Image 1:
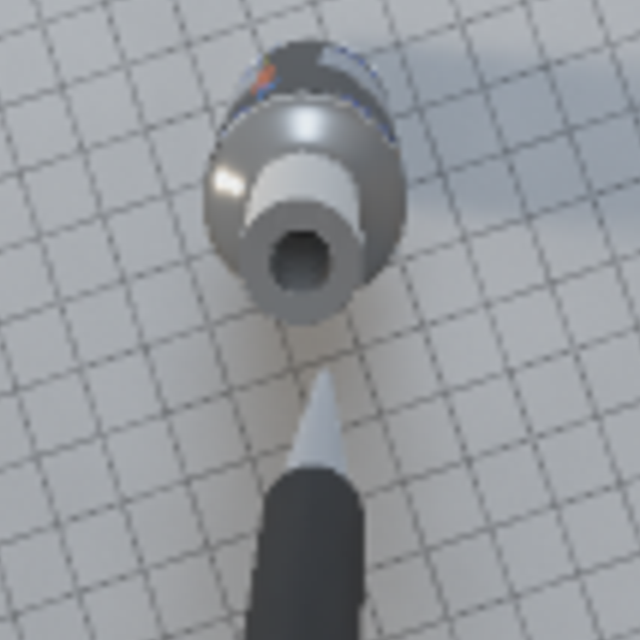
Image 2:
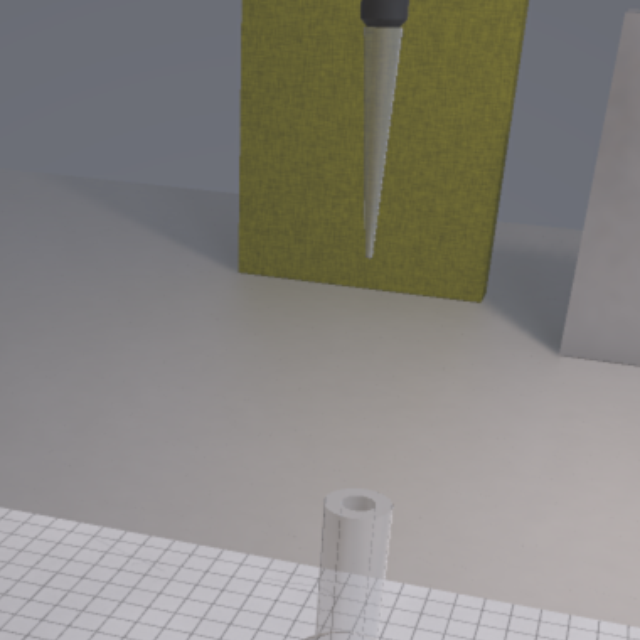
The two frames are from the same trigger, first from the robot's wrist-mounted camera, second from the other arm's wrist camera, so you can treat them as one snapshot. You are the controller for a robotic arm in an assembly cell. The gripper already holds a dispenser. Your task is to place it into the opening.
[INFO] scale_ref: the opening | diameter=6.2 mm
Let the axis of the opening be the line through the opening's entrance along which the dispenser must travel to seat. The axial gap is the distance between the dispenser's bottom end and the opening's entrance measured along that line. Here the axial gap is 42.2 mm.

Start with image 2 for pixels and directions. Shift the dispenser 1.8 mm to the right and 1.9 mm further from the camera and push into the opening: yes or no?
No. Tilt the dispenser's rear end 2° nearer to the camera, pivoting on its tip. Then make that move, and guide it straight in.
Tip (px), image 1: [324, 376]
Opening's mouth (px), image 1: [300, 261]
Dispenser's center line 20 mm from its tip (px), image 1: [317, 460]
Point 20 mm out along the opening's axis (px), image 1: [297, 306]
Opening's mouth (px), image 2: [358, 503]
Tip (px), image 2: [368, 257]
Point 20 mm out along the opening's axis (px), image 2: [368, 394]
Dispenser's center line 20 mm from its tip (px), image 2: [378, 109]
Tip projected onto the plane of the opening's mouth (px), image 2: [348, 507]
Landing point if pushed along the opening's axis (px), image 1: [325, 267]

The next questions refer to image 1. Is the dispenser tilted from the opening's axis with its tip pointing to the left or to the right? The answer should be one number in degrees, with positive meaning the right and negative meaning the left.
1

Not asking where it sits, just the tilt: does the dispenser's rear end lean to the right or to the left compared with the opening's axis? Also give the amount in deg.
Left, 1°
